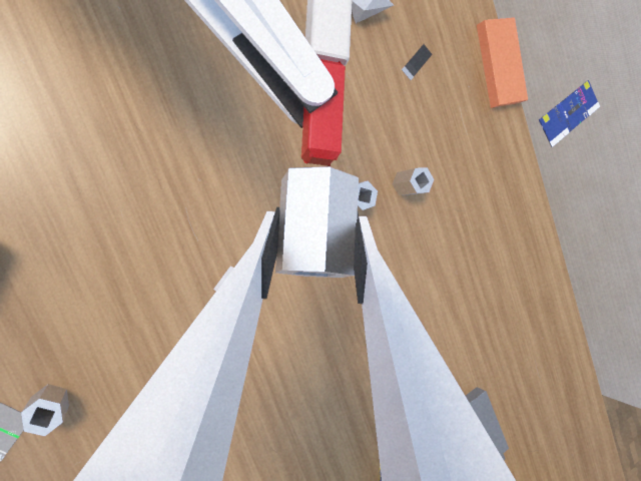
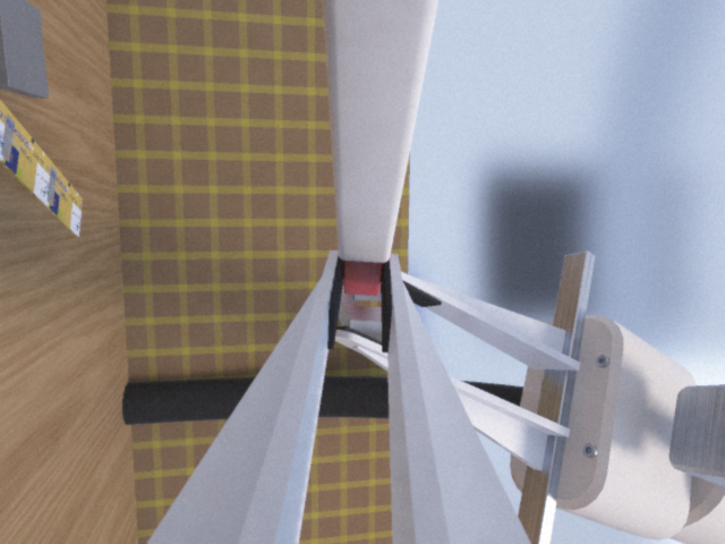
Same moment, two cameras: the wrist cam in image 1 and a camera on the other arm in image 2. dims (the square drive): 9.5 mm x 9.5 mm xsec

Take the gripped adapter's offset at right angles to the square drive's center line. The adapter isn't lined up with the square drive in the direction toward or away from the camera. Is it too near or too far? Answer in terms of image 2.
Too near
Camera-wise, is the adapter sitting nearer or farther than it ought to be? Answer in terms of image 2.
nearer
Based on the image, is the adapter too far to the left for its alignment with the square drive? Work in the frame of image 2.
No
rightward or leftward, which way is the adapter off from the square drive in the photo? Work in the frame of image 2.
rightward
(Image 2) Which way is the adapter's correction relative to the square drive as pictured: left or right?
Left
